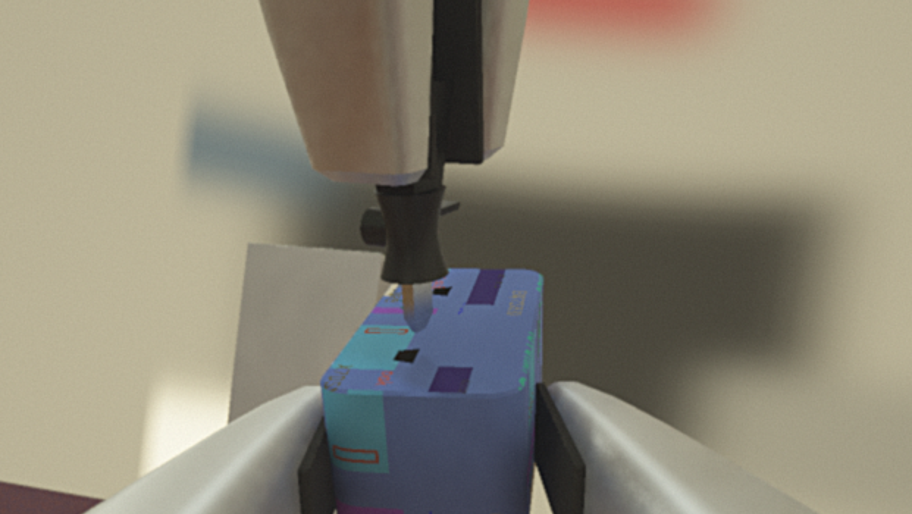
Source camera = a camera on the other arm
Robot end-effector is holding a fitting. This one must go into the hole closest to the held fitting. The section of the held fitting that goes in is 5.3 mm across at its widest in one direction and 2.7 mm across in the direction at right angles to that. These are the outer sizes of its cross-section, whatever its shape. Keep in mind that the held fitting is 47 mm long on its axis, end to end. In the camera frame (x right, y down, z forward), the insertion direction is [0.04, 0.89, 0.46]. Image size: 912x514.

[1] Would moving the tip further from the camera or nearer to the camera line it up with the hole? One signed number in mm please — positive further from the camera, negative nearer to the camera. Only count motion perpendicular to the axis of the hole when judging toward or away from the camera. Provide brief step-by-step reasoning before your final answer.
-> Tip at (417, 330), hole at (406, 355)
Gap along the axis ≈ 2.7 mm
Pushed straight in, it lands at (418, 345)
Its miss has a component of 8.8 px further from the camera
Scale that way ≈ 2.3 px/mm
Offset = 8.8 / 2.3 = 3.8 mm
So: -3.8
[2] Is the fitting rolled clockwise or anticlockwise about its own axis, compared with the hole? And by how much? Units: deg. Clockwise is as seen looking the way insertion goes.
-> 22 degrees clockwise
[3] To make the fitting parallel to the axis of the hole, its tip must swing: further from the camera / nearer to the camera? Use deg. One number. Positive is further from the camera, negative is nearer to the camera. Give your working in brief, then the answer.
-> Tip at (417, 330)
20 mm back along its center line: (410, 203)
If it were straight, that would be at (410, 203)
The difference has a component of 0.1 px further from the camera
At about 1.32 px/mm, that's 0.1 / 1.32 = 0.1 mm
Its rear end leans asin(0.1 / 20) = 0° that way
So: 0
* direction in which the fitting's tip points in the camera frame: [0.04, 0.89, 0.45]
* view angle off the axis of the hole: 68 degrees
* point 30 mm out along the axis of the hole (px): (392, 157)
